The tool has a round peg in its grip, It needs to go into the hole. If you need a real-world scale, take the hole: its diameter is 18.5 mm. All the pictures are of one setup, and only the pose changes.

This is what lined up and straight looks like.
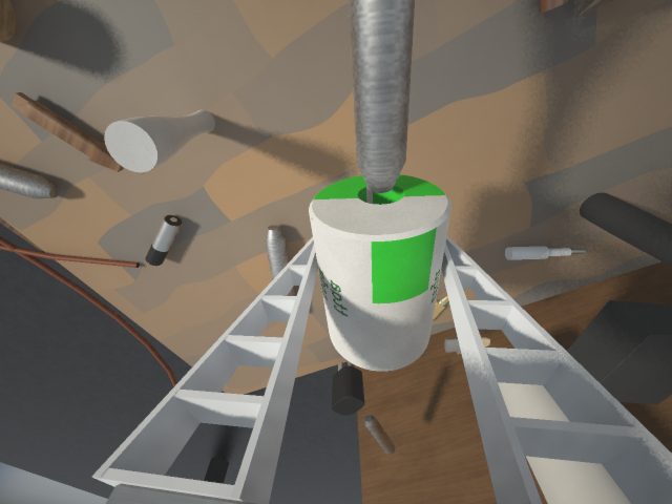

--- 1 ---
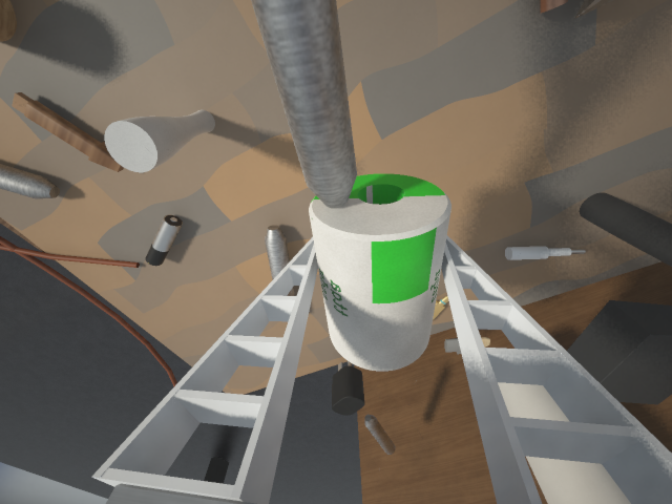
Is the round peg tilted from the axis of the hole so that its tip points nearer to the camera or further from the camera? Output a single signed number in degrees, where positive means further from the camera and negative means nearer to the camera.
15.0
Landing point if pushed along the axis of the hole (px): [336, 205]
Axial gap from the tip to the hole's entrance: 2.3 mm

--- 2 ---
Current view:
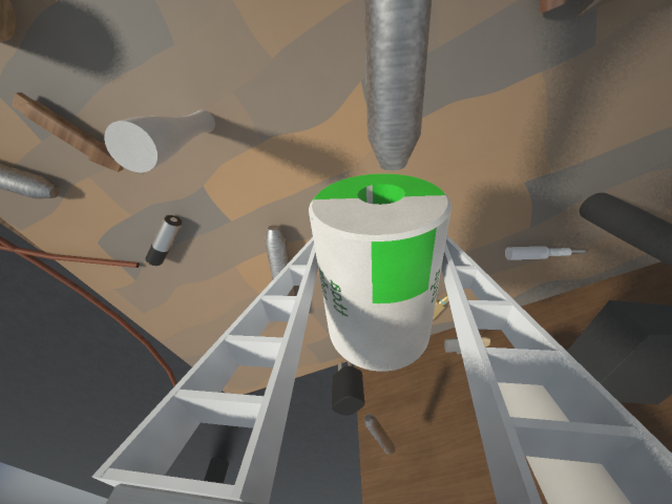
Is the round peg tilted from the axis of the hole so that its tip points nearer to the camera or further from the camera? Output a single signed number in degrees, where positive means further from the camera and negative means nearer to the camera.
0.0
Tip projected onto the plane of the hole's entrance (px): [392, 194]
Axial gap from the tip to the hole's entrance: 11.3 mm

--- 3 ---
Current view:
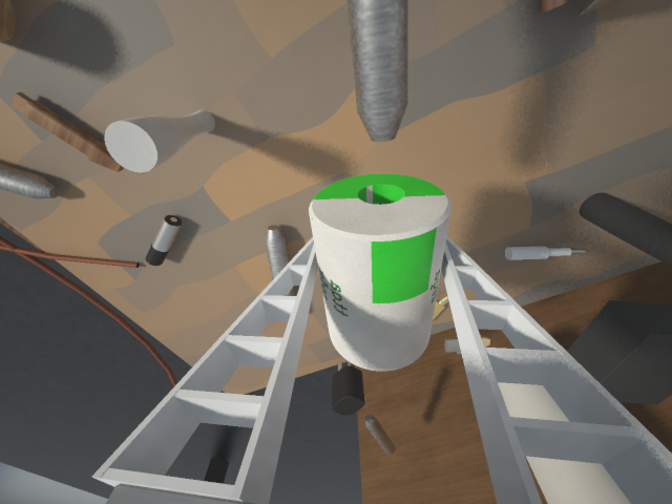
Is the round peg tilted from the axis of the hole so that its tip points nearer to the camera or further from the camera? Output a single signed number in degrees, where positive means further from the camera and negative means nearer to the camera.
-0.9
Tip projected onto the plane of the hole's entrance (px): [382, 185]
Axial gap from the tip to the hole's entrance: 18.9 mm

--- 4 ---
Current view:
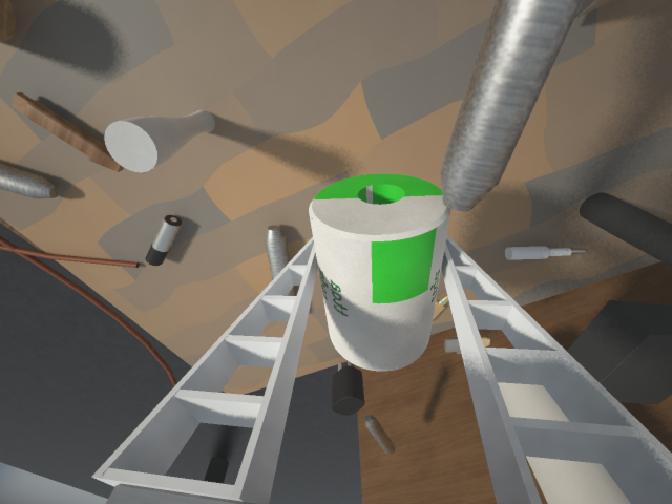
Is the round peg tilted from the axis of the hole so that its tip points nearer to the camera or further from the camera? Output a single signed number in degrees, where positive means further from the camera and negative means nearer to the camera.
-5.8
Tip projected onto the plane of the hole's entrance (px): [456, 208]
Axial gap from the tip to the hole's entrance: 1.1 mm

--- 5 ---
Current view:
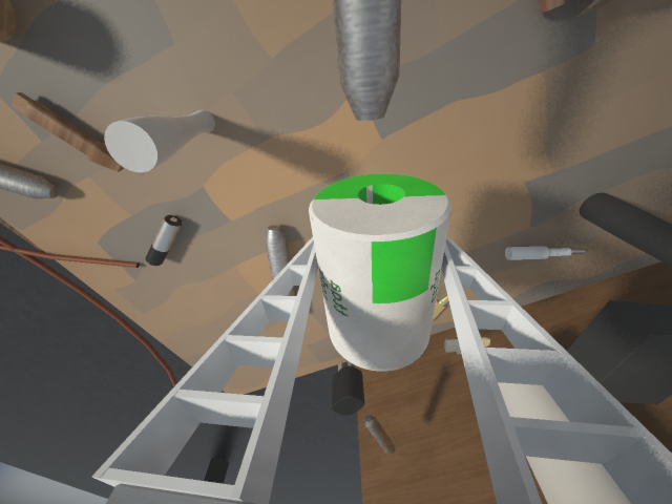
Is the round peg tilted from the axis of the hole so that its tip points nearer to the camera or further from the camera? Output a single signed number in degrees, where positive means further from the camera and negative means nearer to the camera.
-1.0
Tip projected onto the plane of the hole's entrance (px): [371, 199]
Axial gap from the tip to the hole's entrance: 29.3 mm

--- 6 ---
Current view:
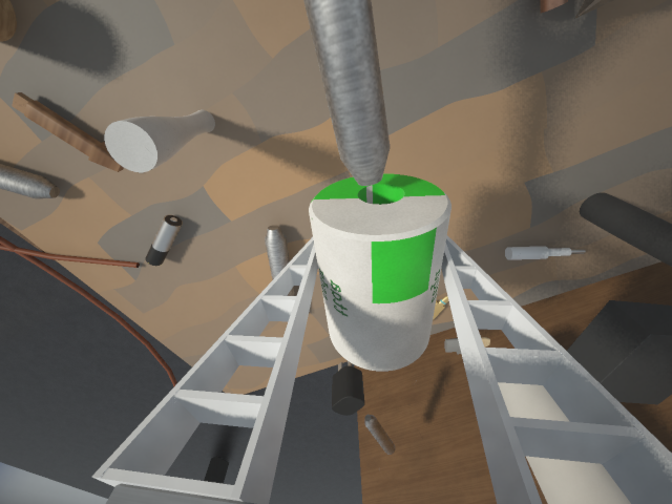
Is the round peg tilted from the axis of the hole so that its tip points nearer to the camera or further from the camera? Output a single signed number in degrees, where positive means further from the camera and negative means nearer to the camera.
-0.8
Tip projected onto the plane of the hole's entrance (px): [370, 196]
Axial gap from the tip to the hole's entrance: 6.6 mm

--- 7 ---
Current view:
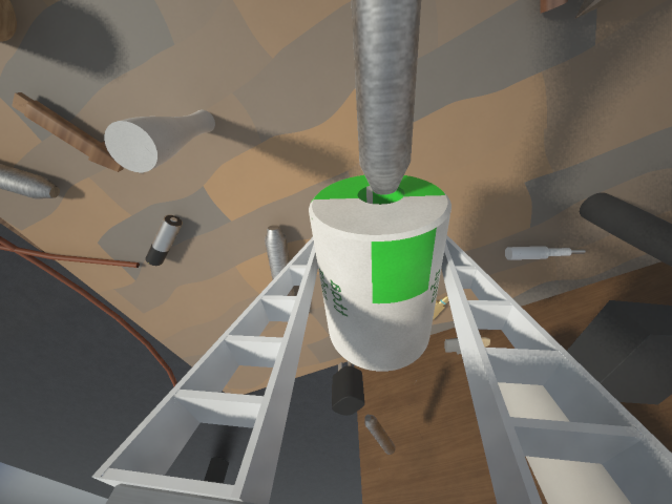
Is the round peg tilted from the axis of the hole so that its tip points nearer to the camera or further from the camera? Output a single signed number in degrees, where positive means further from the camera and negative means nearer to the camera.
2.6
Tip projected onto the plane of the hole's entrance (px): [384, 196]
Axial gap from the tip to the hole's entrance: 3.3 mm
